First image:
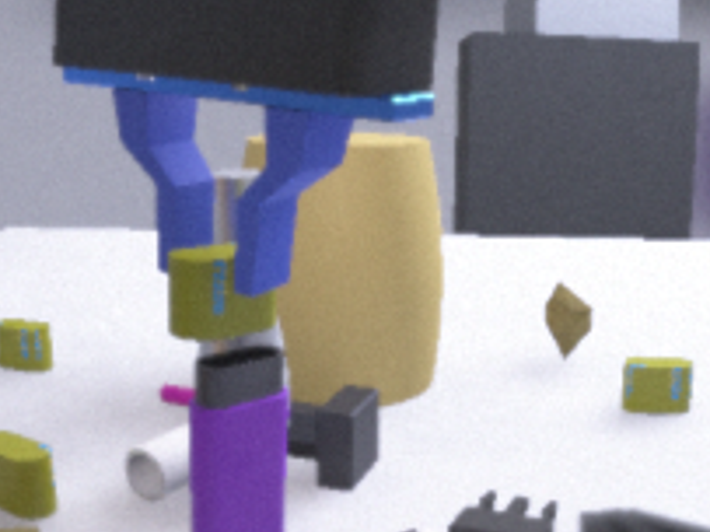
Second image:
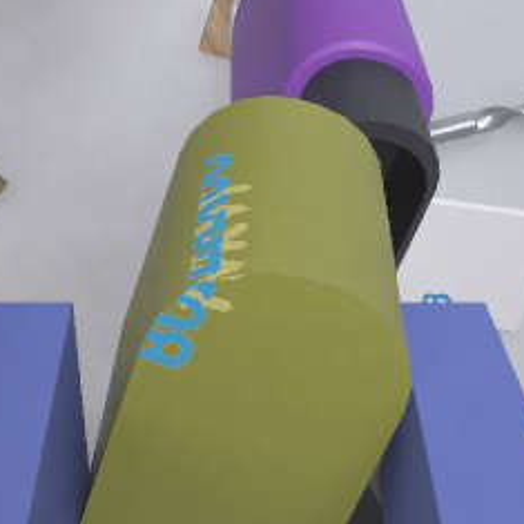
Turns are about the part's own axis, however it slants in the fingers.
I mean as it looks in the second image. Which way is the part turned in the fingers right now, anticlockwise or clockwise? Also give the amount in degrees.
clockwise, 17 degrees
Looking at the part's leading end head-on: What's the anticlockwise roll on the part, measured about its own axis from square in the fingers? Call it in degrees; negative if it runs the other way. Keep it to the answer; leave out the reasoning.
17
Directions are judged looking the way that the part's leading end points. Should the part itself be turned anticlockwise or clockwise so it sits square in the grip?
anticlockwise
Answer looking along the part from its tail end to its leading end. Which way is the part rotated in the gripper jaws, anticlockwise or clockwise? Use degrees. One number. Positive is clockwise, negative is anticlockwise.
17
